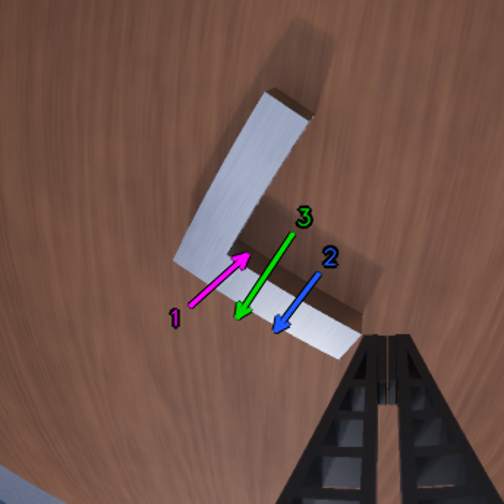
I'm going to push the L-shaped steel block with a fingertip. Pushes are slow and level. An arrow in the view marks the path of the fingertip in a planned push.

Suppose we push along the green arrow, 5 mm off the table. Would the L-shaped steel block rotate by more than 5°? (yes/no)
yes
